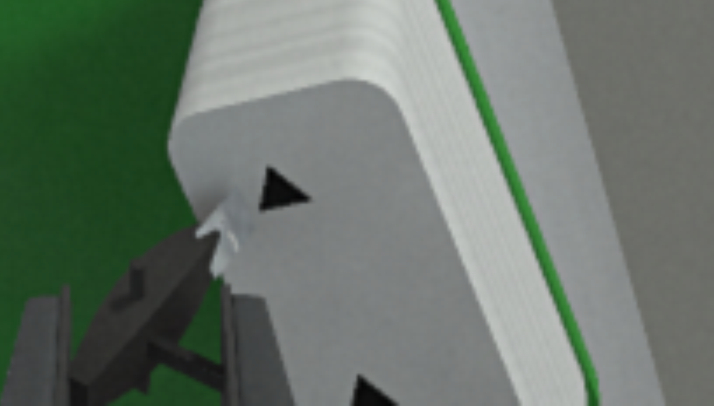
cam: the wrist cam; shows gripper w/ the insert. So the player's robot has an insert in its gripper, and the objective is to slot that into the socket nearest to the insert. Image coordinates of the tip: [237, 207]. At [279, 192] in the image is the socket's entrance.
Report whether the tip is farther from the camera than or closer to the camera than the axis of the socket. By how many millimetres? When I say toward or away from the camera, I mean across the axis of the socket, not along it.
Farther, 2 mm
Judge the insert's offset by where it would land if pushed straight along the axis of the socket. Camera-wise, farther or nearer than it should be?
Farther
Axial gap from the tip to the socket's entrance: 1 mm
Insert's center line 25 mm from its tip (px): [100, 367]
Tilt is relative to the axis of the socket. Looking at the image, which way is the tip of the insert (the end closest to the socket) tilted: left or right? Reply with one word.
right
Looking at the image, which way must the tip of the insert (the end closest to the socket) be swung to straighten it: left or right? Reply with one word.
left
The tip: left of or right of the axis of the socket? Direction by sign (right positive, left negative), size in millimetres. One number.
-4
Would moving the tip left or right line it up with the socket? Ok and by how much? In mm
Right, 4 mm
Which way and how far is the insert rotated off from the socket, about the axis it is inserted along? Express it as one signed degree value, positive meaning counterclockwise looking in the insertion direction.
-22°
